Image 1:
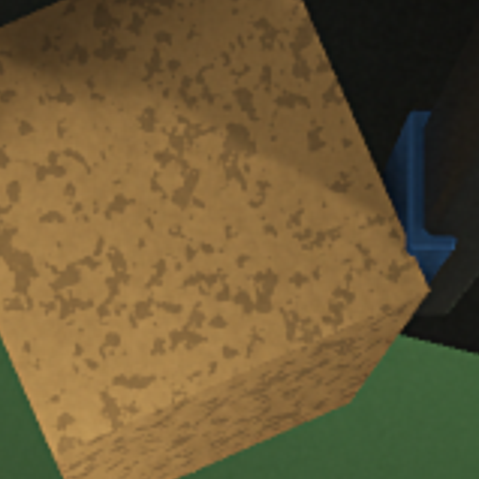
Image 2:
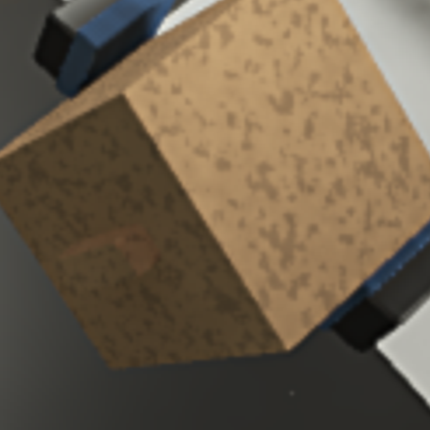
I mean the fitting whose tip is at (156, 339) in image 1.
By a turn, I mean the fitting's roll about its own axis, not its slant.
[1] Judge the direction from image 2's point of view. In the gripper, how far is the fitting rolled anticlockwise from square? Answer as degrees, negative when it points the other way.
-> -23.7
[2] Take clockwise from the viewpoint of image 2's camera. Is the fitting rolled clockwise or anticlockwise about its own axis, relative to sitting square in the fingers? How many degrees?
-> 23.7° clockwise
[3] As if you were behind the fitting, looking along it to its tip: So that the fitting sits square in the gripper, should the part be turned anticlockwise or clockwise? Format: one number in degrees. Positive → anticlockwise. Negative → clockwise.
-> -23.7
